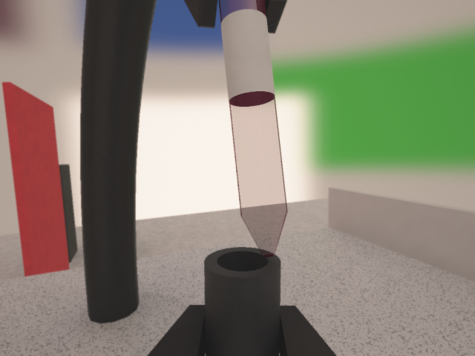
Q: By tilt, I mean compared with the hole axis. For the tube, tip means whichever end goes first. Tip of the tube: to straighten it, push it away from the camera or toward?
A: Away

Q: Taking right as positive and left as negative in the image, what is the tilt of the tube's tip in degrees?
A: 6°

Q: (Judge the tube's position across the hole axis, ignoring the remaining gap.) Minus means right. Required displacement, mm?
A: 8.2 mm

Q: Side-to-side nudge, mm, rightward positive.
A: -8.2 mm

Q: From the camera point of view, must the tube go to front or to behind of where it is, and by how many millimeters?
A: To front, 1.9 mm
